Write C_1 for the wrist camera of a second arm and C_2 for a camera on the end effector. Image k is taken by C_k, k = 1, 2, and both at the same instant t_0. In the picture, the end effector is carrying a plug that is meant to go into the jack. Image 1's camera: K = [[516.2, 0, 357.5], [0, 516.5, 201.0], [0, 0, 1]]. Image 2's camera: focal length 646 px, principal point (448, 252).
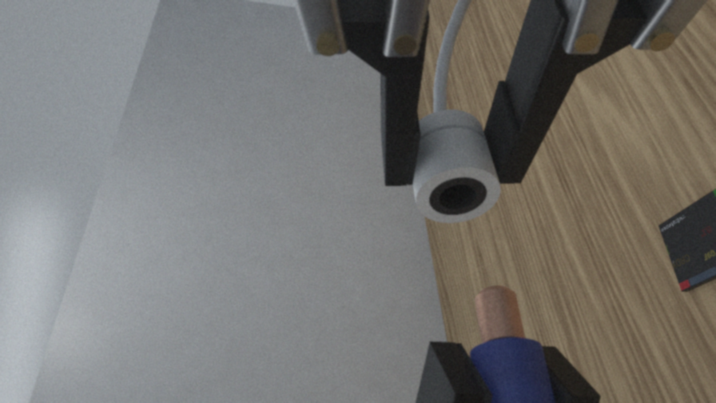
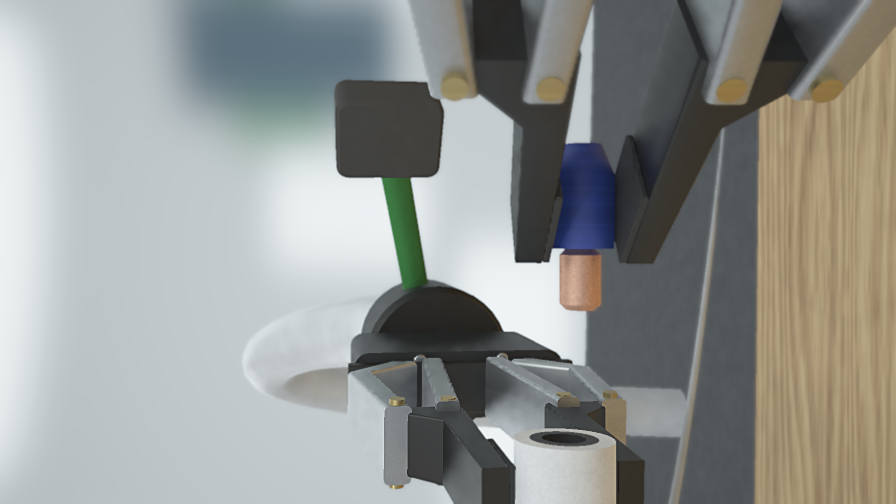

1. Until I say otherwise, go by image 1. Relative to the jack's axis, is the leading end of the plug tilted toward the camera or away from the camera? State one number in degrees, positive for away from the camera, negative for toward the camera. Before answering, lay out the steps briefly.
If it were straight, the plug would be seen about 61° from end-on
It's seen about 66° from end-on
Its tail end leans 66 - 61 = 5° away from the camera, so its leading end points toward the camera
So: -5
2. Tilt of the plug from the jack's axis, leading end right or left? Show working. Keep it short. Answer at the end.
Leading end at (494, 291)
20 mm back along its center line: (510, 378)
If it were straight, that would be at (515, 375)
The difference has a component of 5.0 px left
At about 4.87 px/mm, that's 5.0 / 4.87 = 1.0 mm
Its tail end leans asin(1.0 / 20) = 3° that way, so its leading end points right
So: Right
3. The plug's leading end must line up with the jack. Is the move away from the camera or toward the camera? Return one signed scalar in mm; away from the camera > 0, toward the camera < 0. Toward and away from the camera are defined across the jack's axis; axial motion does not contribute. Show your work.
Image 1: leading end at (494, 291), jack at (457, 196)
Image 2: leading end at (579, 309), jack at (563, 438)
Let g be the gap along the axis, d the offset away from image 1's camera, and s the offset to the right in image 1
s ≈ 3.2 mm
In image 1 it looks 23.5 mm out along the axis: 0.77 g + 0.63 d - 0.01 s = 23.5
In image 2 it looks 28.5 mm out along the axis: 0.98 g - 0.16 d + 0.12 s = 28.5
Solving: g = 29.0 mm, d = 1.9 mm
So: -1.9
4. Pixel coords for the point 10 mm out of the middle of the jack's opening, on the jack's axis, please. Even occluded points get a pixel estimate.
(464, 226)
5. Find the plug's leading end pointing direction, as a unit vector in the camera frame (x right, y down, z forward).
[-0.02, -0.81, 0.58]
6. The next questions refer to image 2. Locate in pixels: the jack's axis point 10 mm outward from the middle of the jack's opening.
(563, 393)
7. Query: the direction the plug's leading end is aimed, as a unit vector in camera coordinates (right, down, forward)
[0.00, 1.00, 0.02]
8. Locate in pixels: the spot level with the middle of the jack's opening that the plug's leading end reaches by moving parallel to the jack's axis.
(580, 438)
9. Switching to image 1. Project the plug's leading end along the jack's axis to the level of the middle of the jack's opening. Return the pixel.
(470, 198)
